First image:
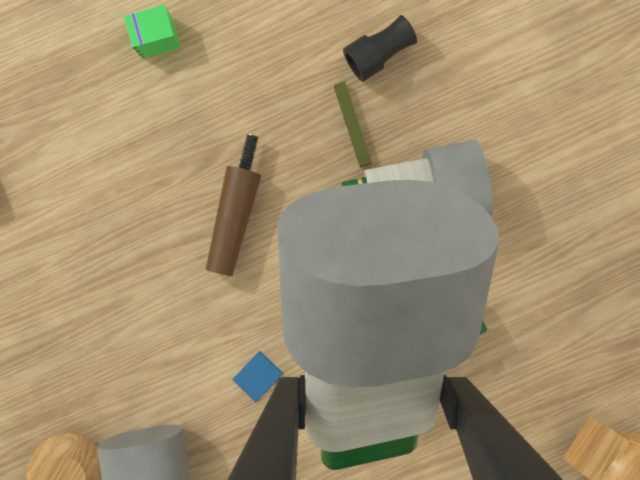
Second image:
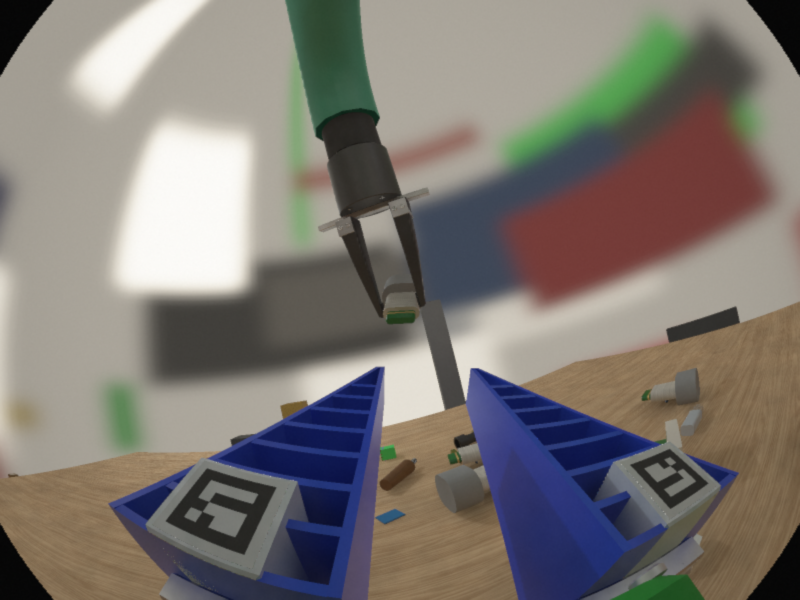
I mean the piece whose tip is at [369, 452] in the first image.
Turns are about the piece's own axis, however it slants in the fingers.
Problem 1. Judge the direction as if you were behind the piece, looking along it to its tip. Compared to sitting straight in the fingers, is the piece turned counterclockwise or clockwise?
counterclockwise
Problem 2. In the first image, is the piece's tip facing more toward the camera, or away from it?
away
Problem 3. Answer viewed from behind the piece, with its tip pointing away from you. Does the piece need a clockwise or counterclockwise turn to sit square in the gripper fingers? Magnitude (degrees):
clockwise, 14°
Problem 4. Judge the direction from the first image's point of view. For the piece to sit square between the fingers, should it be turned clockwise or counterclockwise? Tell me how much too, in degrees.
clockwise, 14°
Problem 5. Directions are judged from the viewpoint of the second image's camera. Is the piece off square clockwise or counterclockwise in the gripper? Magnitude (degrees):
clockwise, 14°
